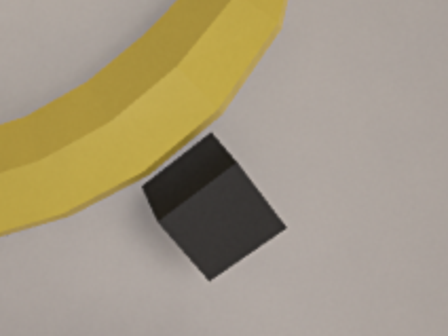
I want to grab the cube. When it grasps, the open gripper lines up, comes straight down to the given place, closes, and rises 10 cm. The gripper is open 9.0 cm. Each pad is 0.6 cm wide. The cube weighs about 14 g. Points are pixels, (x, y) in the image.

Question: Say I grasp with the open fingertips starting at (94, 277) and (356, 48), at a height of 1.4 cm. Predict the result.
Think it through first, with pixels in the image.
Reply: Way in: clear.
The fingers overlap it by 1.1 cm from their tips.
Width at the pads: 2.5 cm
Once gripped, the pads press on it head-on.
Weight: about 14 g
Center of mass: (210, 206), 0.8 cm horizontally from the middle of where it's gripped
The pads can hold that.
Answer: It's held firmly, and lifts cleanly.
